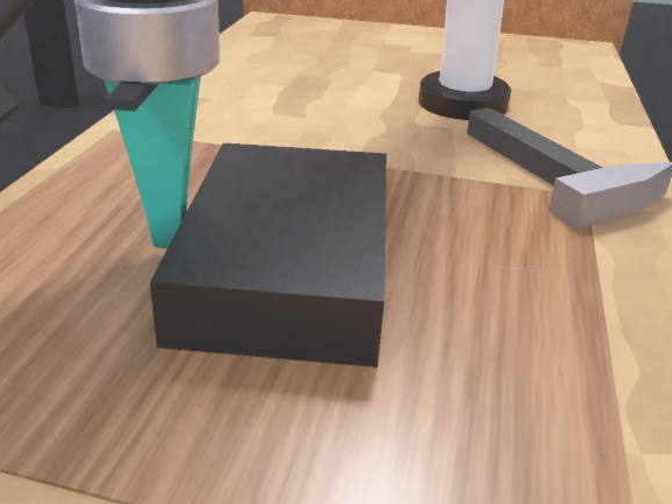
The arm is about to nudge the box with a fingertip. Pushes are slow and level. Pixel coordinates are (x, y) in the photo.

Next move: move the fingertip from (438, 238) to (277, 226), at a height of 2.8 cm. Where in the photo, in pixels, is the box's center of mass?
(287, 237)

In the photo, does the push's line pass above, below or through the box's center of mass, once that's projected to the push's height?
Through it

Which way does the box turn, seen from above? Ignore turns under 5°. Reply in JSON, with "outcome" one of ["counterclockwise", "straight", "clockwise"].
{"outcome": "straight"}
